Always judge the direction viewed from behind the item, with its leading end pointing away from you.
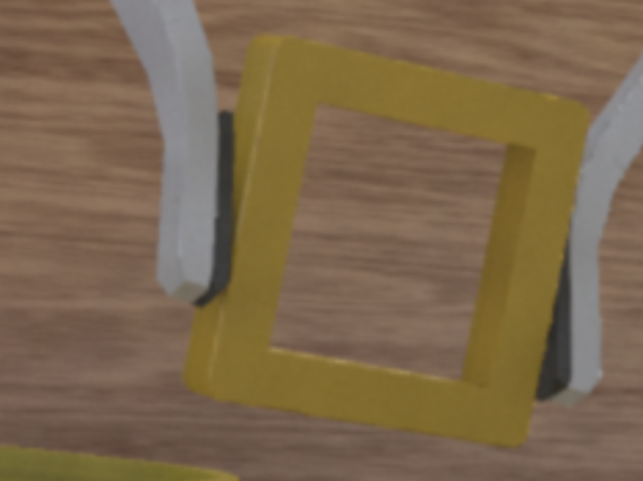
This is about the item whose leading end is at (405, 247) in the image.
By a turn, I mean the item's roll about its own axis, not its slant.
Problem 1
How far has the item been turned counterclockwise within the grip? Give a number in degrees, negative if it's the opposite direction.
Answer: -5
